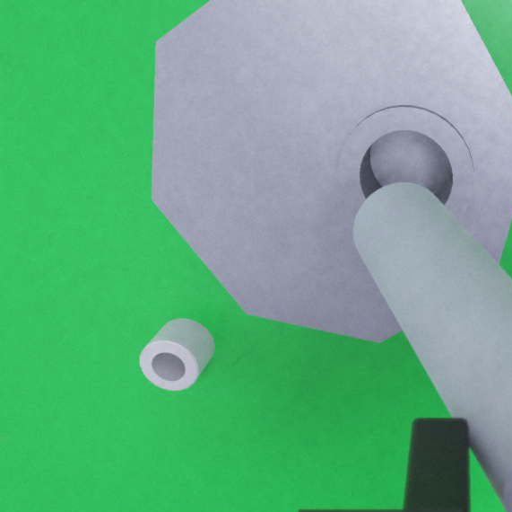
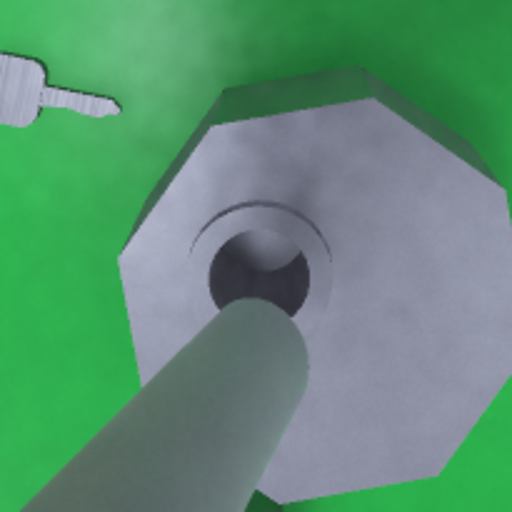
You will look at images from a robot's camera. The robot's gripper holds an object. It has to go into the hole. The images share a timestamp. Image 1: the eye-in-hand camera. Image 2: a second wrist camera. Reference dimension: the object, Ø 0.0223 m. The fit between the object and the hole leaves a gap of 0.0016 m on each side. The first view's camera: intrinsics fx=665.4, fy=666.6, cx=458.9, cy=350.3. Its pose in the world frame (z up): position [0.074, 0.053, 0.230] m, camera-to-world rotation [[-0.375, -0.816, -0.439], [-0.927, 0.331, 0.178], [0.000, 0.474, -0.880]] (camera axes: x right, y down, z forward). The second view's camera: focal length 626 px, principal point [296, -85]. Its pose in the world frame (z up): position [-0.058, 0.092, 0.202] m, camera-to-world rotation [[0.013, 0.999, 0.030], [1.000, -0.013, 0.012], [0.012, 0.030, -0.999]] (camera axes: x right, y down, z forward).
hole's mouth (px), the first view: [406, 178]
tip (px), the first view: [400, 228]
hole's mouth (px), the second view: [259, 279]
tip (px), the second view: [255, 360]
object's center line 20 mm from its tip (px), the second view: [214, 415]
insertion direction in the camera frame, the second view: [-0.01, -0.03, 1.00]
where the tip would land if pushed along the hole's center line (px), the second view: [262, 264]
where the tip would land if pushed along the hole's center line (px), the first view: [409, 192]

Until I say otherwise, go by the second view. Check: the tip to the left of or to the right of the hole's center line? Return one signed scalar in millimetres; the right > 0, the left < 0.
0.4

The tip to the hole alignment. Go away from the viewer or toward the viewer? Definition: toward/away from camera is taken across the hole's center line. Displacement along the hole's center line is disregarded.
away

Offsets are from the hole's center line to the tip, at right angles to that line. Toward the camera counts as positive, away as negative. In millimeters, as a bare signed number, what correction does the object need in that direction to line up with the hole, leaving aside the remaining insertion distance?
-3.8

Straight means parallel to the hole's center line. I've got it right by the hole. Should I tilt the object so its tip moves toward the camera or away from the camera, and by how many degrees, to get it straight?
Tip toward the camera, 12°

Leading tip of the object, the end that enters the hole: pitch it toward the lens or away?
Toward the lens

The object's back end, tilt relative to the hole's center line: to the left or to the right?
left

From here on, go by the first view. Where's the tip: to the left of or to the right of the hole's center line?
right
